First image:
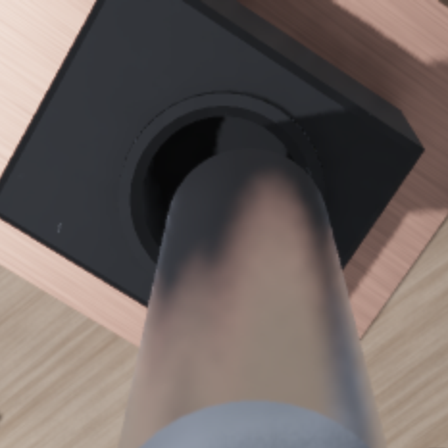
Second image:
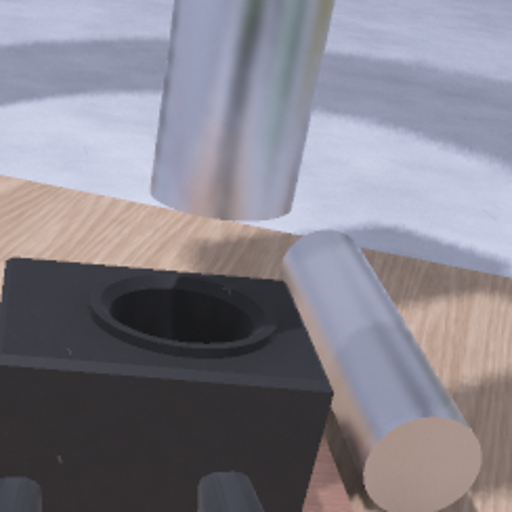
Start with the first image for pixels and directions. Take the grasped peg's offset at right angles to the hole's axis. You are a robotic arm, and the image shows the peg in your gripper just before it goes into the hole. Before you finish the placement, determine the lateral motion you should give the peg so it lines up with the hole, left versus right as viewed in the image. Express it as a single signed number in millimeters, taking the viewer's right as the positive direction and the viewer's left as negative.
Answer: -4 mm
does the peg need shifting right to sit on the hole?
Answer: no
